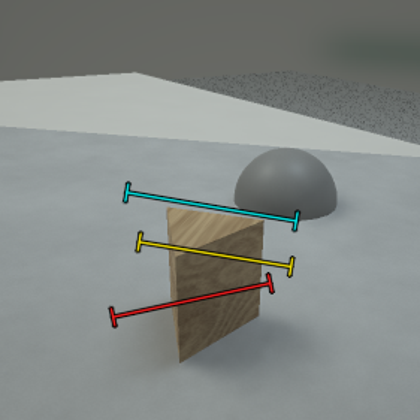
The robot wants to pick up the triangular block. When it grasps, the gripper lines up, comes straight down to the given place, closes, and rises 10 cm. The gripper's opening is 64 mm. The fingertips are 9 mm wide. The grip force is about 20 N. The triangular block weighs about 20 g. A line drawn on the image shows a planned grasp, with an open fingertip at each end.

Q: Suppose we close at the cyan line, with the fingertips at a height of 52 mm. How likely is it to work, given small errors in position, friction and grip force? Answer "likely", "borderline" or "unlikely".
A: unlikely
